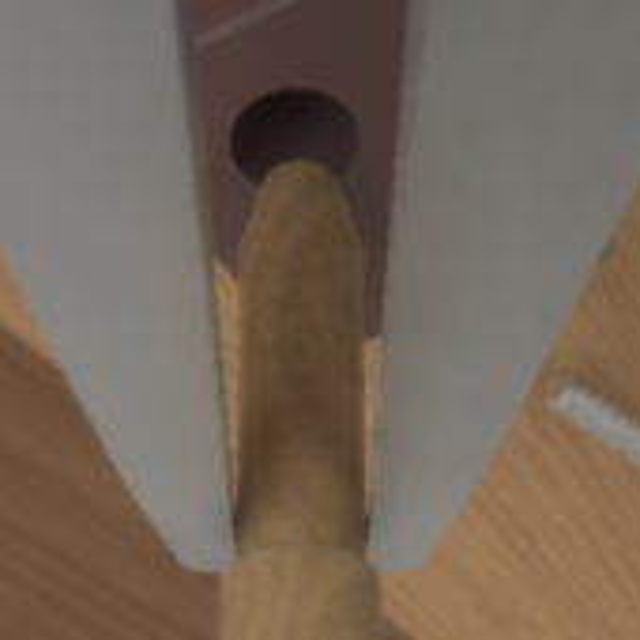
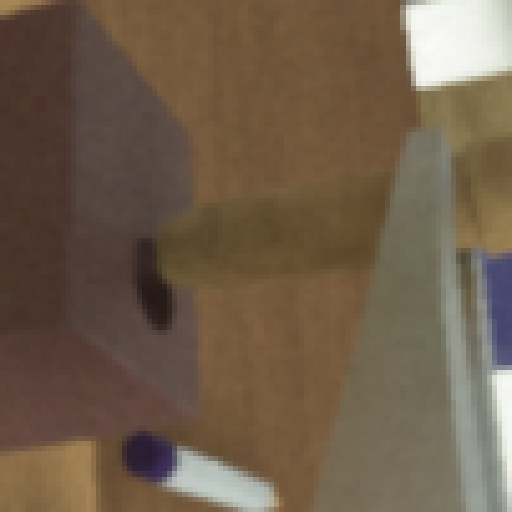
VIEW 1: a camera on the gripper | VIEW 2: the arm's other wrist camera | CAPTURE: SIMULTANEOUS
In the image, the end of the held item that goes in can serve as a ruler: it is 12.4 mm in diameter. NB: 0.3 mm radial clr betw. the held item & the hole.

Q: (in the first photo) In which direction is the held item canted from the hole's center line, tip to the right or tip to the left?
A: Right

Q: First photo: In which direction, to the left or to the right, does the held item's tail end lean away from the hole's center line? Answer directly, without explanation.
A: Left

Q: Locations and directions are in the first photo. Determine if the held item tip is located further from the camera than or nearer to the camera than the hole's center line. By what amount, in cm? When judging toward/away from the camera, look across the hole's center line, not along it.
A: 0.49 cm further

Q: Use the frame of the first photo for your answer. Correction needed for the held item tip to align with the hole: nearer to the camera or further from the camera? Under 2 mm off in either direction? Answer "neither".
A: Nearer
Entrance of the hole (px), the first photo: (294, 142)
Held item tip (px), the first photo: (301, 191)
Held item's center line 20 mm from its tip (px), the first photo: (301, 365)
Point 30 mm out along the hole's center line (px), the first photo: (305, 416)
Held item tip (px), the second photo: (167, 256)
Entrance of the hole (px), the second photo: (154, 285)
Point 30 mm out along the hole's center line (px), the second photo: (369, 239)
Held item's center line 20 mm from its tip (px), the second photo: (308, 231)
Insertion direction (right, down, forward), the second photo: [-0.96, 0.22, 0.15]
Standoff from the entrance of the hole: 0.13 cm
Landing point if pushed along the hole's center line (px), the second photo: (158, 258)
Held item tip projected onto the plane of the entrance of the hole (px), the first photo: (300, 180)
